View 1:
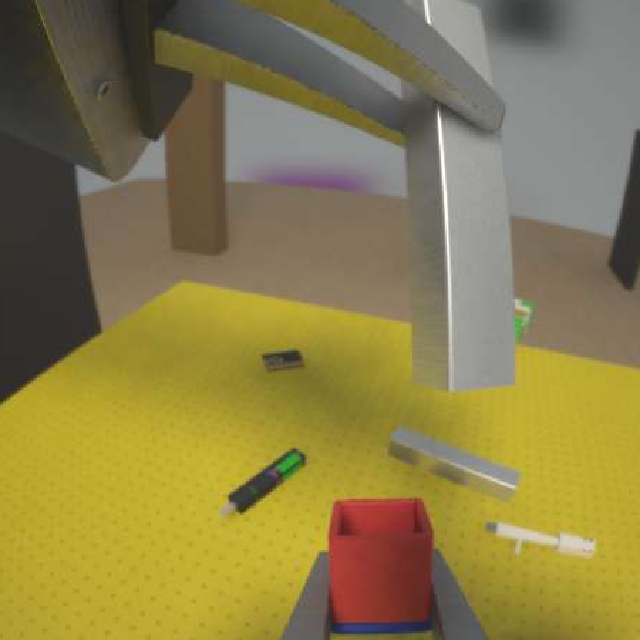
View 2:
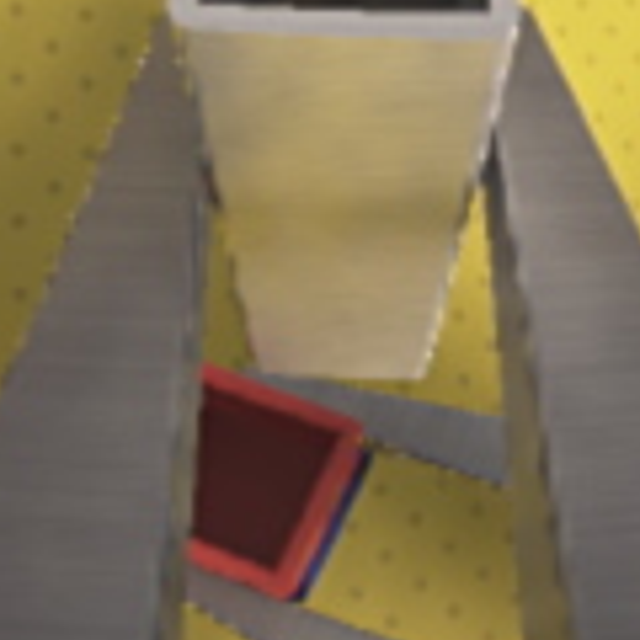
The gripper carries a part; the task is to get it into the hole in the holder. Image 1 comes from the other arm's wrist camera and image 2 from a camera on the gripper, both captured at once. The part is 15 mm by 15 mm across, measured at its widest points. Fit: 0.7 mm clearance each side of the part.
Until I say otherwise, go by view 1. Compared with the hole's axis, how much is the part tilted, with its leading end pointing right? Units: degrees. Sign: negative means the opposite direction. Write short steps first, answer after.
Leading end at (462, 384)
50 mm back along its center line: (451, 134)
If it were straight, that would be at (451, 134)
The difference has a component of 0.0 px left
At about 4.86 px/mm, that's 0.0 / 4.86 = 0.0 mm
Its back end leans asin(0.0 / 50) = 0° that way
=> 0

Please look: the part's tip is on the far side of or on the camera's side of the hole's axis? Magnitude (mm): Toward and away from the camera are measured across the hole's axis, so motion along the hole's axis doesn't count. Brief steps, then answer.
Leading end at (462, 384), hole at (379, 516)
Gap along the axis ≈ 28.8 mm
Pushed straight in, it lands at (459, 522)
Its miss has a component of 5.9 px towards the camera
Scale that way ≈ 1.99 px/mm
Offset = 5.9 / 1.99 = 3.0 mm
=> 3.0 mm to the camera's side

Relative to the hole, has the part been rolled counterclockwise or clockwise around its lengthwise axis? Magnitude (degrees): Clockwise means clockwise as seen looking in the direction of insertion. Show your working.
Across its leading end, its midline runs from (428, 387) to (494, 381)
Matched to the hole, that would run from (424, 385) to (500, 382)
So it's rolled about 19° counterclockwise
=> 19 deg counterclockwise
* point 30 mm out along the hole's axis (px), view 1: (378, 377)
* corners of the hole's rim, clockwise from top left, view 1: (342, 502), (414, 501), (423, 532), (338, 534)
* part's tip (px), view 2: (343, 298)
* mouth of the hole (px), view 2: (231, 472)
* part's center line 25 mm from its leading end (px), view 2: (345, 225)
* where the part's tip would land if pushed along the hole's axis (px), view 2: (342, 358)
